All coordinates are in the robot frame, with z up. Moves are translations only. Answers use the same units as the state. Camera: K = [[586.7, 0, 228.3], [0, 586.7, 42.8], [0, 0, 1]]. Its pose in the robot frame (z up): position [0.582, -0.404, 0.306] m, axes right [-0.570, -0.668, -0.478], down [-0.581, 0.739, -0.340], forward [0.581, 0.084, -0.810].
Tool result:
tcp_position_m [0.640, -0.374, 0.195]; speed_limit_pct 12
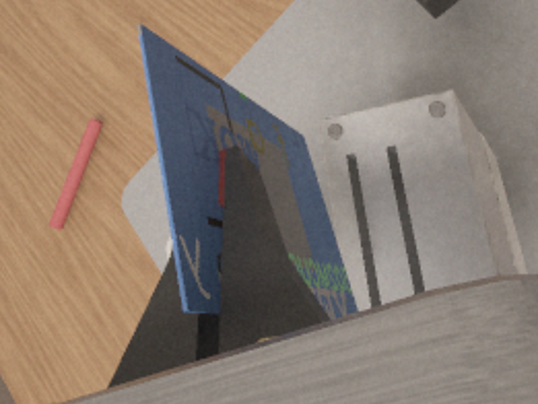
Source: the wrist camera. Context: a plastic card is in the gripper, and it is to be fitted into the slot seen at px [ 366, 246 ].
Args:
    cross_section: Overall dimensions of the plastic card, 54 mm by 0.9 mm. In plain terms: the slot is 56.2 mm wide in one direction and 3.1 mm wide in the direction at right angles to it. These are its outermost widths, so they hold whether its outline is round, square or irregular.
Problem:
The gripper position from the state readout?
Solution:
[0.640, -0.374, 0.195]

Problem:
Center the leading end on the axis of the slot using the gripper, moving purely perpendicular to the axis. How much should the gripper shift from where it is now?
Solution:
[-0.010, -0.001, 0.000]

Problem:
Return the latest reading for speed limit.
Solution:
12%
